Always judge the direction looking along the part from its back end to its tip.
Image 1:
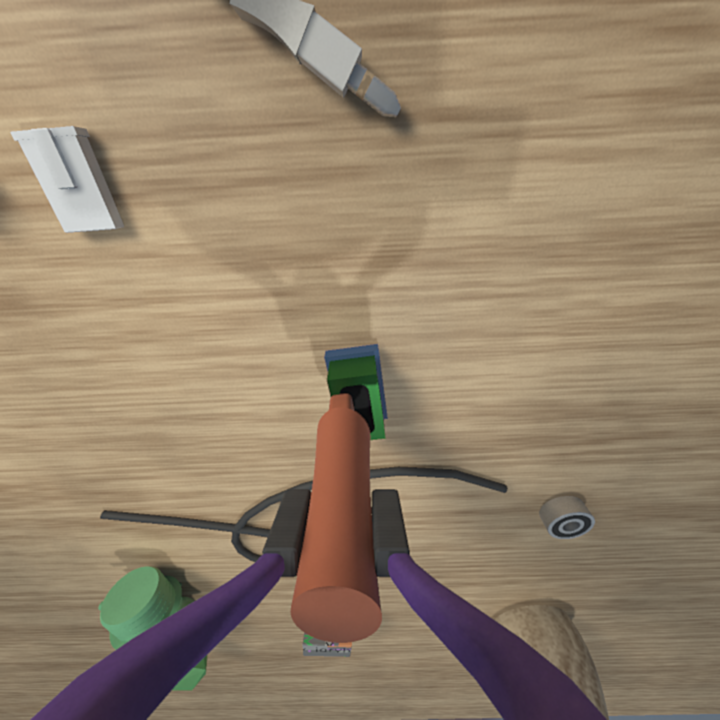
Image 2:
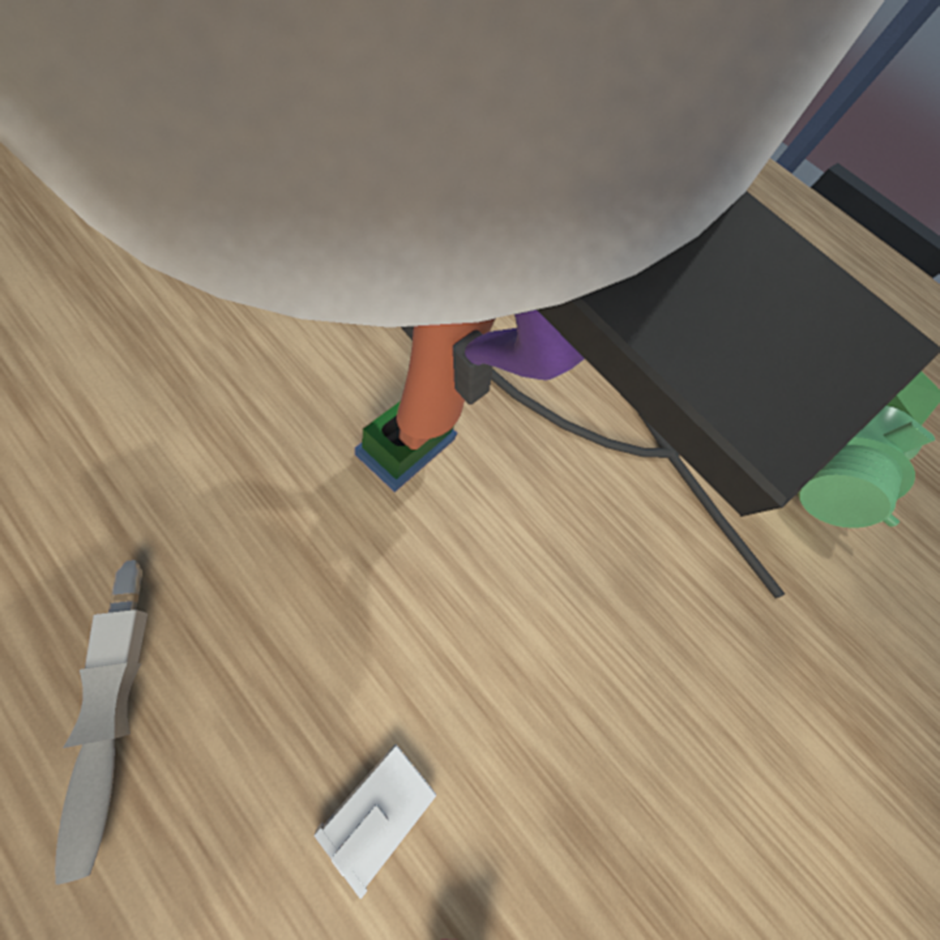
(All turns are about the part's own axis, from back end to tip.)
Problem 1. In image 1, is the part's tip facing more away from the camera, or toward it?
Away

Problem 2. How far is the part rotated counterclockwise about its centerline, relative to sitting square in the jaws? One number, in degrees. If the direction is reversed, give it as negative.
8
